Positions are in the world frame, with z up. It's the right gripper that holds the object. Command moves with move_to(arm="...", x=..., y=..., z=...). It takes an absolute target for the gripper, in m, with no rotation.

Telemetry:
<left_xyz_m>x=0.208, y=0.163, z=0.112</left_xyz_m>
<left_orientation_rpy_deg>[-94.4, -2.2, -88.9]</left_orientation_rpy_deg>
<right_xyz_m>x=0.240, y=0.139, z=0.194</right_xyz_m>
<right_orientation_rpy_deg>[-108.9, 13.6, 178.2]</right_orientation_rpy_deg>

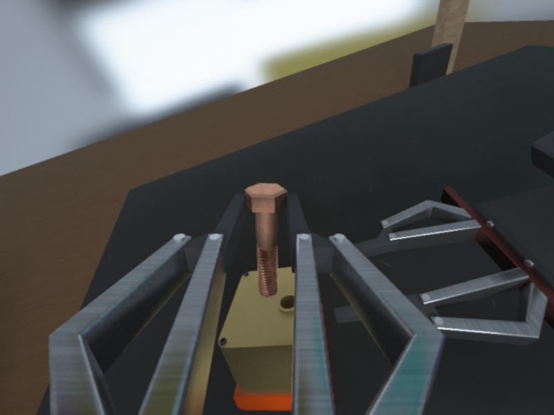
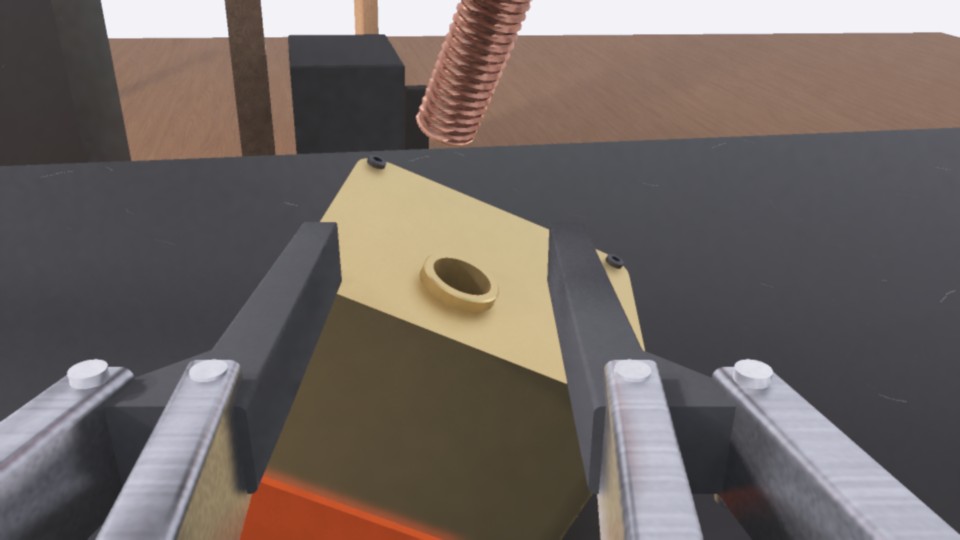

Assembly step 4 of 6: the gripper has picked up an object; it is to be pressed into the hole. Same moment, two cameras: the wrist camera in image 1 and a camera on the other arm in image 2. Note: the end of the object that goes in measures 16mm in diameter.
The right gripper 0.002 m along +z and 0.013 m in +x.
move_to(arm="right", x=0.253, y=0.139, z=0.196)
